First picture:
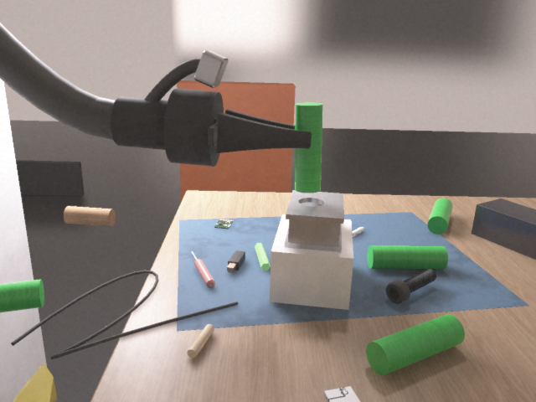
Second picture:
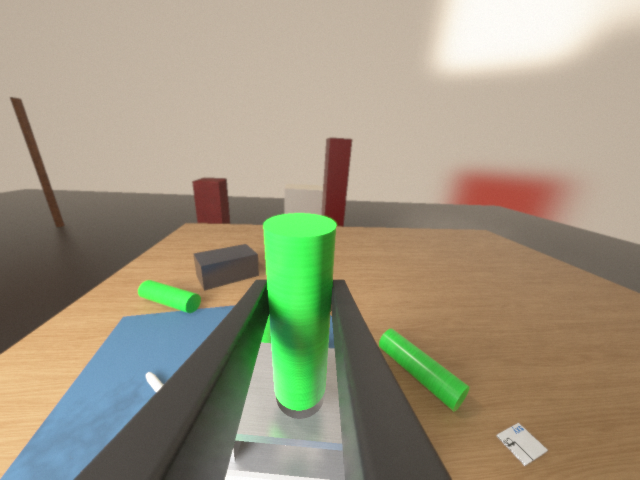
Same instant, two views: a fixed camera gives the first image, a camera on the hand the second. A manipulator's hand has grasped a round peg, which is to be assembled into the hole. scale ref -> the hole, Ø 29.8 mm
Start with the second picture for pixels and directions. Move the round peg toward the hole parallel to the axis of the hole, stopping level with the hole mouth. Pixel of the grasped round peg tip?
(299,400)

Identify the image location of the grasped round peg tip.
(300,383)

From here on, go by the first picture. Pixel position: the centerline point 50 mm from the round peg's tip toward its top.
(308,146)

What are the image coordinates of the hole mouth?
(311,201)

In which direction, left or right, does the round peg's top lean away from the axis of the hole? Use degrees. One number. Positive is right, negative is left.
-2.4

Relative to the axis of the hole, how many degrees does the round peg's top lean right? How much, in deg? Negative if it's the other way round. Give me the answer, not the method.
-2.4

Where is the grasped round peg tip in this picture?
(307,189)

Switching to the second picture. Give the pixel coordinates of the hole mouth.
(300,393)

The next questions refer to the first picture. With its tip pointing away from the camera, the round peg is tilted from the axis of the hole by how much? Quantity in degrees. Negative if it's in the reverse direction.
-1.6

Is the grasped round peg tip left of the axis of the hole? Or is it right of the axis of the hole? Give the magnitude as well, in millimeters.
Left, 5 mm

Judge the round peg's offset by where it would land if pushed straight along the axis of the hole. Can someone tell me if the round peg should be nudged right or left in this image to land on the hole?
It should be nudged right.

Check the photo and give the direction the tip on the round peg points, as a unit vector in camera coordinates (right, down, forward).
[0.01, 0.95, 0.30]

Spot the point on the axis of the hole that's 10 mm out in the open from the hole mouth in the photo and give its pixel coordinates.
(311,193)

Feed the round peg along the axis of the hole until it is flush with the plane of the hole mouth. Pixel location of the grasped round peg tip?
(307,201)

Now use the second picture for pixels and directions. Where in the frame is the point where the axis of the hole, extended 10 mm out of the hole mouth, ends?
(301,381)

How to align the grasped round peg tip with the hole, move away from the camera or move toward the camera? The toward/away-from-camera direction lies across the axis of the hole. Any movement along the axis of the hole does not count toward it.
Away

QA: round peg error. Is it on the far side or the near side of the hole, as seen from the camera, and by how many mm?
Near side, 5 mm
